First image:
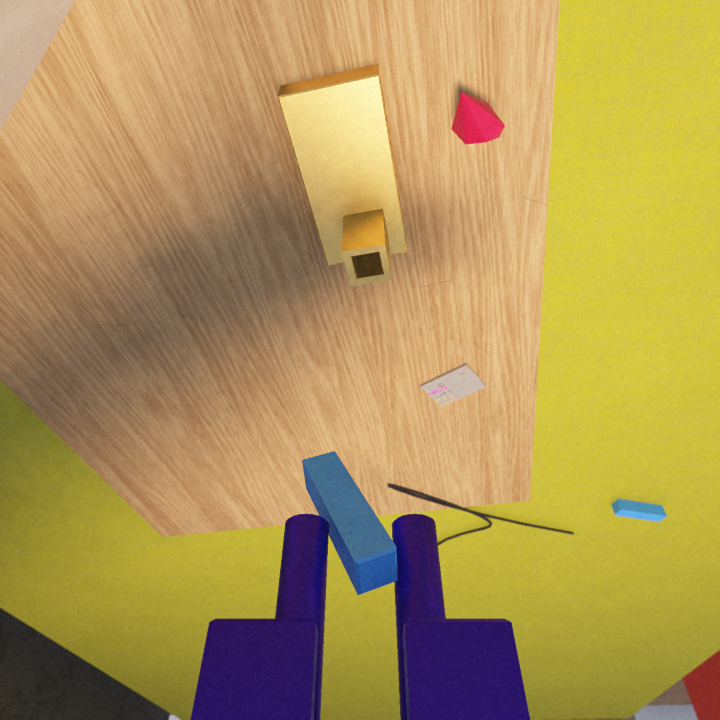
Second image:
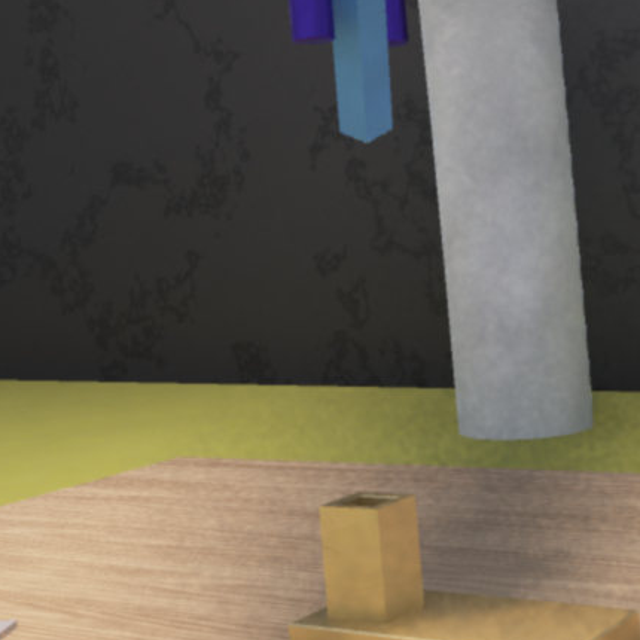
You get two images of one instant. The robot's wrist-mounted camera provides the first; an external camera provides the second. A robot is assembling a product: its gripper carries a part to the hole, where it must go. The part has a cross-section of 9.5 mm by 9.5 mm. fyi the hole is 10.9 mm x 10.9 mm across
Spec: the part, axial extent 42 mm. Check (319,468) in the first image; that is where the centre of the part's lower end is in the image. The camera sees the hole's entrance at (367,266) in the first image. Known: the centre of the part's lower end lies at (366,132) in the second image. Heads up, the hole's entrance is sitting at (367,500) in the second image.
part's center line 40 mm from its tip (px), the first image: (374,565)
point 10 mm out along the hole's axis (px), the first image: (367,281)
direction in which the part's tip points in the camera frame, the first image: [-0.36, -0.35, 0.87]
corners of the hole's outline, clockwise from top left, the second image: (336,504), (361,495), (397,496), (373,506)
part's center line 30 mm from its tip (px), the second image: (358,24)
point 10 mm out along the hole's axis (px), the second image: (364,459)
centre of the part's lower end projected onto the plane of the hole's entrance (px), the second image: (395,488)
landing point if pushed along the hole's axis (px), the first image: (332,274)
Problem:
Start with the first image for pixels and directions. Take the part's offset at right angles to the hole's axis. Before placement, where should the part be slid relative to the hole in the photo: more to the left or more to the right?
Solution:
It should be slid more to the right.
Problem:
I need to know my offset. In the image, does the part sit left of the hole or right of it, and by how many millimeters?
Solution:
Left of it, 14.1 mm
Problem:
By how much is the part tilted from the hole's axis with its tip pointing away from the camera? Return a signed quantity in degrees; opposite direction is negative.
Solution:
24
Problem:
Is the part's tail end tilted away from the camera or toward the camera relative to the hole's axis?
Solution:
toward
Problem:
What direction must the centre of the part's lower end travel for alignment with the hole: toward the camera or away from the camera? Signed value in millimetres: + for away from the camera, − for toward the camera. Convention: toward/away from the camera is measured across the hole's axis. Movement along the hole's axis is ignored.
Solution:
-4.6
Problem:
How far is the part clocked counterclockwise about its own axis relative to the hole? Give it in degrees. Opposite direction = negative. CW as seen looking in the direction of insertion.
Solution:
-11
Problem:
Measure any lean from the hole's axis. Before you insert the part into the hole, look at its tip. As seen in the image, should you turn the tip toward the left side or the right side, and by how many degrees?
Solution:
The right side, 20 degrees
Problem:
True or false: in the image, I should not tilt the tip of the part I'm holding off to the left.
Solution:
True
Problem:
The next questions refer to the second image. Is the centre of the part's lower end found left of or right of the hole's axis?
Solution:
right
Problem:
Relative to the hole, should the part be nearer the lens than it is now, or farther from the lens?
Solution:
Nearer
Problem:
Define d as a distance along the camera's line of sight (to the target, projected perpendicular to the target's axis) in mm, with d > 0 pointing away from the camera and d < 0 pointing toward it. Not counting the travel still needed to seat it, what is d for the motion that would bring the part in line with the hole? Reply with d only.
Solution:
-12.9
